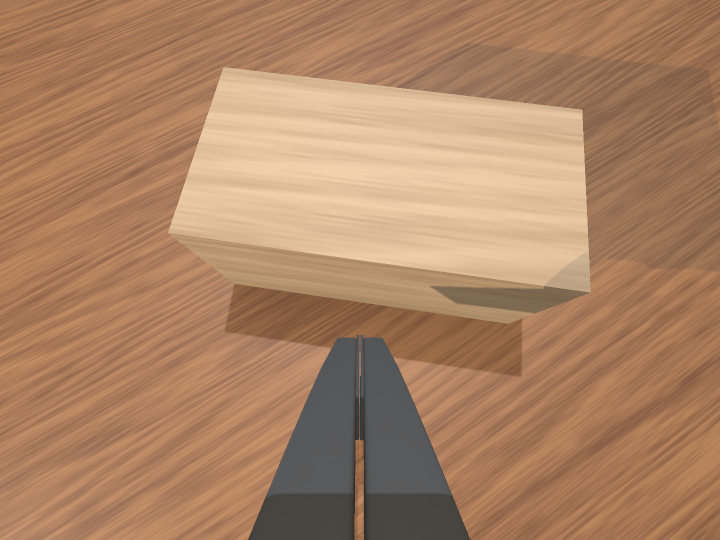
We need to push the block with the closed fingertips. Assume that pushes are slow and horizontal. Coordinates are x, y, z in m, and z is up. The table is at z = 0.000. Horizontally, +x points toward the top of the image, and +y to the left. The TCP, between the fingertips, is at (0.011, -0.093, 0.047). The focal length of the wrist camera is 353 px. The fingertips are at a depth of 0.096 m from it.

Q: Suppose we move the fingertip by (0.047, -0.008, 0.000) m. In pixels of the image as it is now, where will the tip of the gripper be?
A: (385, 199)

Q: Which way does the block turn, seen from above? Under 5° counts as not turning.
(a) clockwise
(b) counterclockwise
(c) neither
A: c
